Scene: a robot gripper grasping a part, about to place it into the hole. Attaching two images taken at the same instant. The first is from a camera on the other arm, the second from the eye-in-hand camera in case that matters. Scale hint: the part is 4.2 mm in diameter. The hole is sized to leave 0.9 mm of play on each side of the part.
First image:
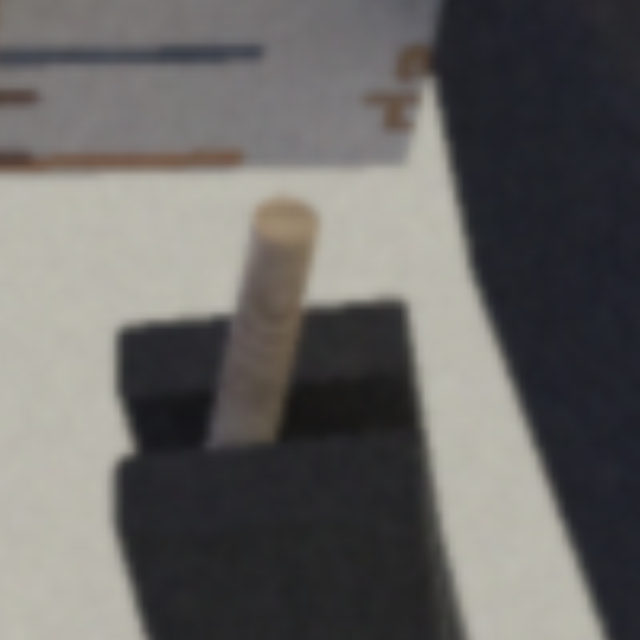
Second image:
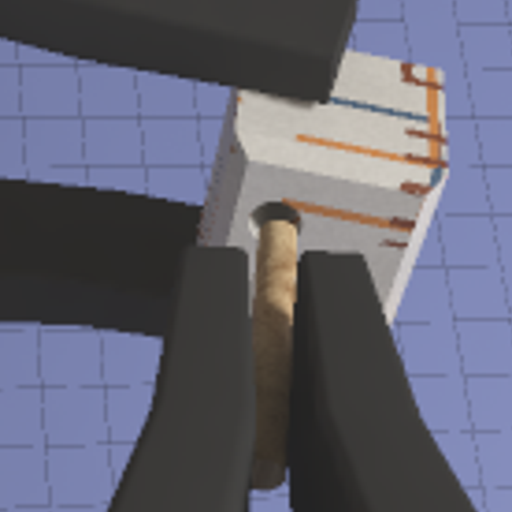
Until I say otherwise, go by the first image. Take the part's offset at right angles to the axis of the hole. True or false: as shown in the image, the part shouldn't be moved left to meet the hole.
False
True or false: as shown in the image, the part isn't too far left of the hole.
True
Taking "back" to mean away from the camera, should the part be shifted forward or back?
forward
